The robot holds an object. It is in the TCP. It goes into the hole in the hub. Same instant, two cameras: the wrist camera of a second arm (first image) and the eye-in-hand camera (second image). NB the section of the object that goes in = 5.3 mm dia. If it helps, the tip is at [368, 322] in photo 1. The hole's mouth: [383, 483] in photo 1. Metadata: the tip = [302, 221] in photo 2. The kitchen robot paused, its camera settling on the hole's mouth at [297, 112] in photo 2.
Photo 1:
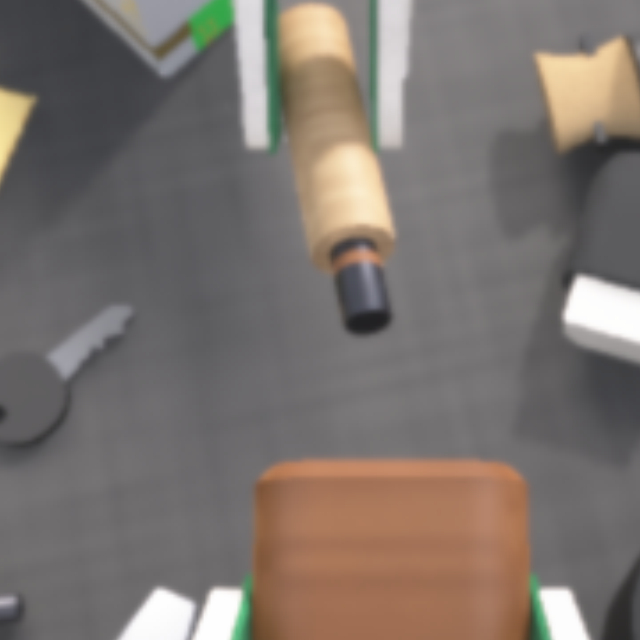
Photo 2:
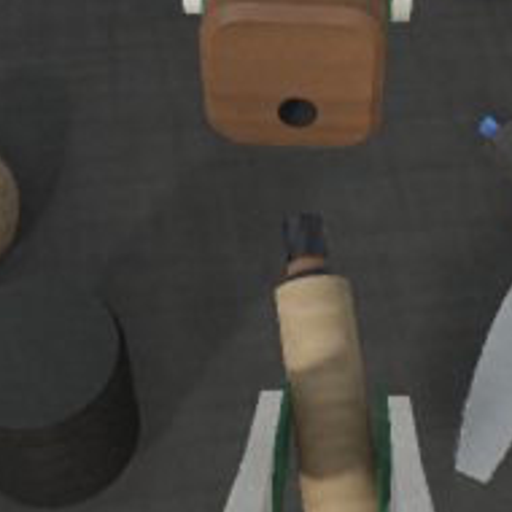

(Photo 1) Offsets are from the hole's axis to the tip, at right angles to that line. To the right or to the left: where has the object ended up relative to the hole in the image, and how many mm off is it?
To the left, 1.6 mm

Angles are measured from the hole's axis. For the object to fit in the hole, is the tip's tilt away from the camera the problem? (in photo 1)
No

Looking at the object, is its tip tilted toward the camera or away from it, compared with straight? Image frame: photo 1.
toward

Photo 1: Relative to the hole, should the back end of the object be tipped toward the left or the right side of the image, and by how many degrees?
Toward the right side, 10.5 degrees

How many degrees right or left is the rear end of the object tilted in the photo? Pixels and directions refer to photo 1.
10.5° left.

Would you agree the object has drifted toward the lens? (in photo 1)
No

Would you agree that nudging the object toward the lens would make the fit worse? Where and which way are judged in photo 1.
No

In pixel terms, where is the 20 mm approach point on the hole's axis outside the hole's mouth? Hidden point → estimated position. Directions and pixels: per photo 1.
[384, 289]

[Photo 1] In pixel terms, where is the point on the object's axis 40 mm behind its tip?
[309, 42]

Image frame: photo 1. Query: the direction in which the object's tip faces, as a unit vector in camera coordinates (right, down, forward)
[0.18, 0.83, -0.52]

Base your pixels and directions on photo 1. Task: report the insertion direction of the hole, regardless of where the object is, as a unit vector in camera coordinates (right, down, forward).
[0.00, 0.97, -0.24]

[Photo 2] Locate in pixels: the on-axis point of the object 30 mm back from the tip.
[336, 452]

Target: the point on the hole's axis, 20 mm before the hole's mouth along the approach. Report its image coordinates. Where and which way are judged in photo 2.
[288, 222]

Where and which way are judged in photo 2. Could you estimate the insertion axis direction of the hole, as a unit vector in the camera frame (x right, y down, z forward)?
[0.04, -0.74, 0.67]

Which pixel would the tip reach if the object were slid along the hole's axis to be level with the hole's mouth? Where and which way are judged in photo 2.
[309, 128]

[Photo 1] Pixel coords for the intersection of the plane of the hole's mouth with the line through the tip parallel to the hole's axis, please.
[367, 487]

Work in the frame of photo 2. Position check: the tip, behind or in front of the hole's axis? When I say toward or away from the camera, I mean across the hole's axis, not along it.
behind
